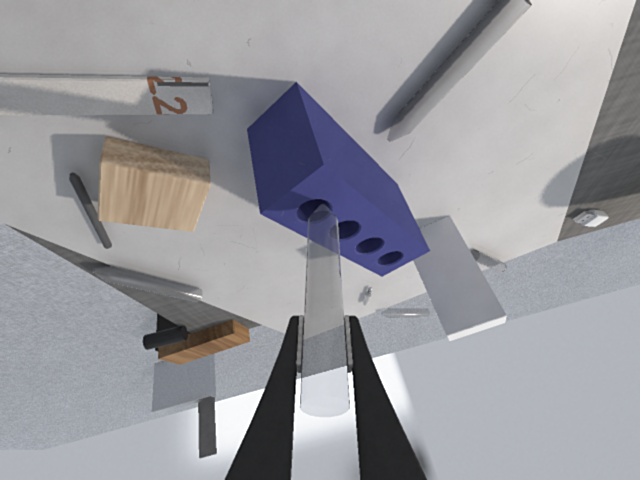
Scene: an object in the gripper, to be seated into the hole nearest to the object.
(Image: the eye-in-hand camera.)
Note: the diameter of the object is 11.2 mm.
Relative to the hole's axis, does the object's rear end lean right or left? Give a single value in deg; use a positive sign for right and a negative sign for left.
-9
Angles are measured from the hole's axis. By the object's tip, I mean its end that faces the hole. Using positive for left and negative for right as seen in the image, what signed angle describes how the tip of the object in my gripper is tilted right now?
-9°
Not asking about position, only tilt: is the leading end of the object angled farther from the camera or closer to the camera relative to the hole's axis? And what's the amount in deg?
17° farther
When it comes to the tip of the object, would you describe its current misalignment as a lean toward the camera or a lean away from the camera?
Away
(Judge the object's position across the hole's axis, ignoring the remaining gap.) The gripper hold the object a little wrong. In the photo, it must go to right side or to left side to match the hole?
Left side
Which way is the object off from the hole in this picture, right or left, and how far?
Right, 4.0 mm
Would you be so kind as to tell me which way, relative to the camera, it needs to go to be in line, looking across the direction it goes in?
Away from the camera
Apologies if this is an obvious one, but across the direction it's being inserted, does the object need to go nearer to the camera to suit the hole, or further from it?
further
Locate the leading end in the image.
(322, 207)
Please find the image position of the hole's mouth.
(314, 212)
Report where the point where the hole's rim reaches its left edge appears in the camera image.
(297, 217)
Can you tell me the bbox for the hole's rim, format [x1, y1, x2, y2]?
[296, 200, 330, 223]
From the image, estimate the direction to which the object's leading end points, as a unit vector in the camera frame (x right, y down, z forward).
[0.00, -0.66, 0.75]
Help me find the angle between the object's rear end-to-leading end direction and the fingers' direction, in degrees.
0
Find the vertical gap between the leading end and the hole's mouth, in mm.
1.9
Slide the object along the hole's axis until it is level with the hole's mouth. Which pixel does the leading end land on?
(321, 203)
